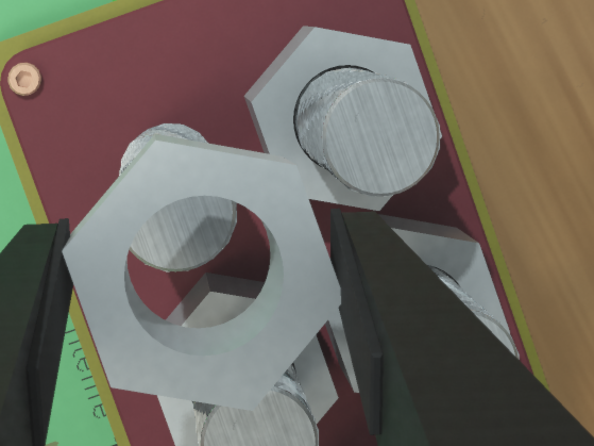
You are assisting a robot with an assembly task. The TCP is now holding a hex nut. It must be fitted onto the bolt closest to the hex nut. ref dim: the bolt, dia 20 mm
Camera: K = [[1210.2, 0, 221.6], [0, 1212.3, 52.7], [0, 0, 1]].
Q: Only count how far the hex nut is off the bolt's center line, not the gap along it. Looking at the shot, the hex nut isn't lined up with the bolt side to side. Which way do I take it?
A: Left
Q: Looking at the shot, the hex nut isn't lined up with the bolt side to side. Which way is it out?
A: Right
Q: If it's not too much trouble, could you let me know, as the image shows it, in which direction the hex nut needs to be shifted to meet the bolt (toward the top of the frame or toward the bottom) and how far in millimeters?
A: Toward the top of the frame, 2.6 mm
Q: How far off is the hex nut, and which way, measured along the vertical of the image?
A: 2.6 mm toward the bottom
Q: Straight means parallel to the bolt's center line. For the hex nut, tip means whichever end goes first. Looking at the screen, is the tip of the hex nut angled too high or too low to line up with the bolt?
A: Too low
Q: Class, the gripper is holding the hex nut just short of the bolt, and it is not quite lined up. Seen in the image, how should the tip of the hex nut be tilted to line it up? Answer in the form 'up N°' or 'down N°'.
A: up 3°
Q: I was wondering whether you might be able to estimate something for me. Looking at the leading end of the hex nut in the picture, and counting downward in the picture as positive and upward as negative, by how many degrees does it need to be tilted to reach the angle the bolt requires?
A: -3°
